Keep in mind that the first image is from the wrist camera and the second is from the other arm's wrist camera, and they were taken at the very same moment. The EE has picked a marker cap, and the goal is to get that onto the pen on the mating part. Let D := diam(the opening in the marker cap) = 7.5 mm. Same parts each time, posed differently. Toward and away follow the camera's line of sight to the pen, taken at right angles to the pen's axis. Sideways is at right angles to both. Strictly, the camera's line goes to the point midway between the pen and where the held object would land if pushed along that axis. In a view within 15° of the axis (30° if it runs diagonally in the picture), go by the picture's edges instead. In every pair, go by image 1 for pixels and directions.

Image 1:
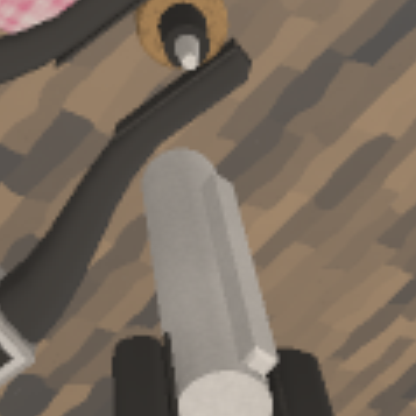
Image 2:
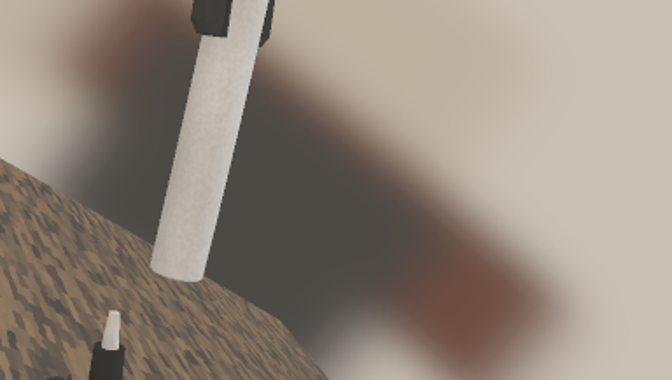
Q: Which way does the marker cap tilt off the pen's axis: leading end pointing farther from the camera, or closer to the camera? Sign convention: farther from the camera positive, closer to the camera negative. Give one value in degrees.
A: -4
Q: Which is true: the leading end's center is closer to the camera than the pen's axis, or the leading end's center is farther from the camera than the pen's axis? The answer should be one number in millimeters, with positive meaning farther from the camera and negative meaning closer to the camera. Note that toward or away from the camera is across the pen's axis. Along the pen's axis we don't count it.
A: +12.0
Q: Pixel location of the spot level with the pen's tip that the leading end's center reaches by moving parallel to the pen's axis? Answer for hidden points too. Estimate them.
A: [175, 151]

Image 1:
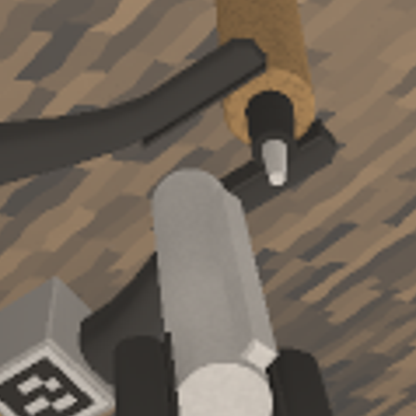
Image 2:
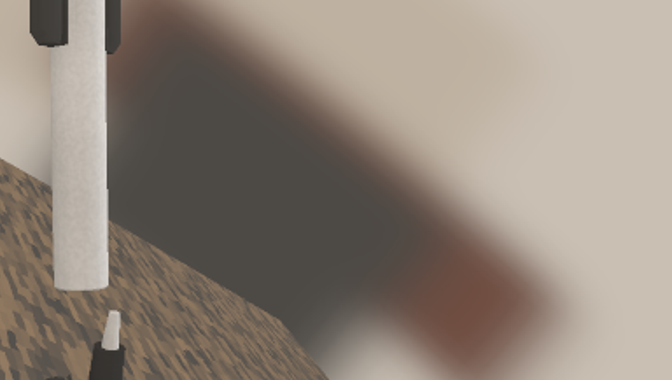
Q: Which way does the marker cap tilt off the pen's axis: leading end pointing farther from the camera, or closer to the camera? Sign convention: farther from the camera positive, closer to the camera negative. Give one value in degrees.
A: +11
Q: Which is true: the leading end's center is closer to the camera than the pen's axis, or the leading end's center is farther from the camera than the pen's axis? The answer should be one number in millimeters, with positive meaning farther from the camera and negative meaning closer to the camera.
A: -1.8
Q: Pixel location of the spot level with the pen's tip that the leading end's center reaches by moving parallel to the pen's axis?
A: [188, 174]

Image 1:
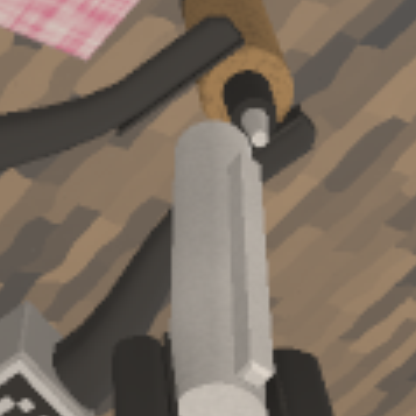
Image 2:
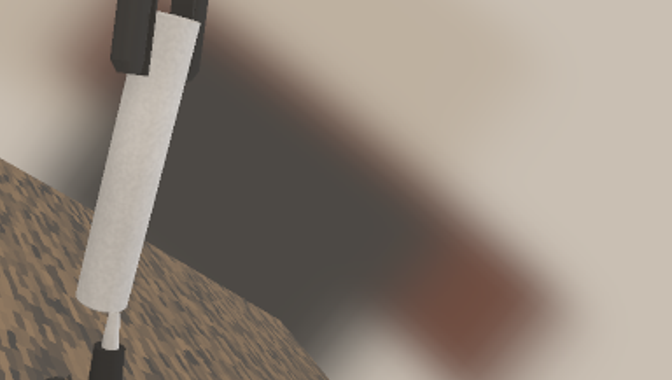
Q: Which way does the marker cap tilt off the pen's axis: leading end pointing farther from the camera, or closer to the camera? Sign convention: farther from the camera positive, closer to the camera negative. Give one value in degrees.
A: -8
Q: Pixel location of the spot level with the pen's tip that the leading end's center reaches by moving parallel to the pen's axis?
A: [211, 142]

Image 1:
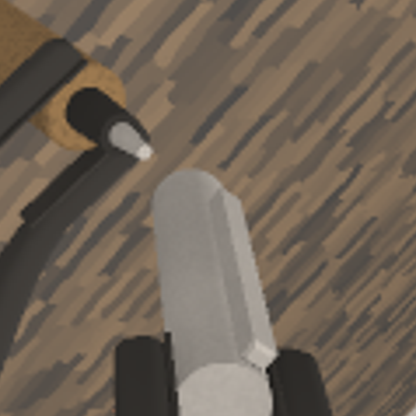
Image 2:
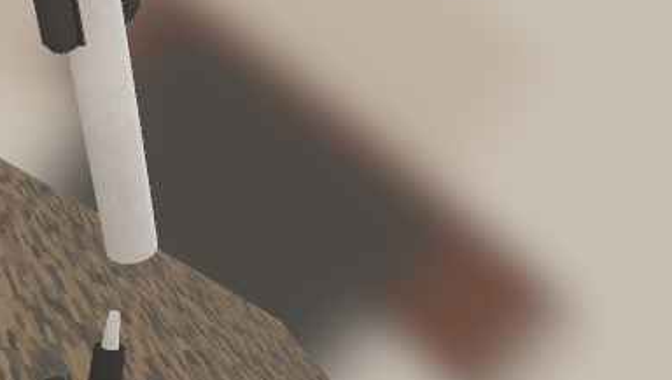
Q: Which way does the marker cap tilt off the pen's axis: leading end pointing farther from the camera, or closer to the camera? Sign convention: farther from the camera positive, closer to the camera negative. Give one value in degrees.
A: +21
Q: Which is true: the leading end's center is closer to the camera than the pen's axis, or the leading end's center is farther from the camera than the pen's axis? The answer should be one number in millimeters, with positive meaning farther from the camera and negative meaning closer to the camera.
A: +1.1
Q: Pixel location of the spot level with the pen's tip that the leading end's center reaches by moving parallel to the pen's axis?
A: [142, 167]
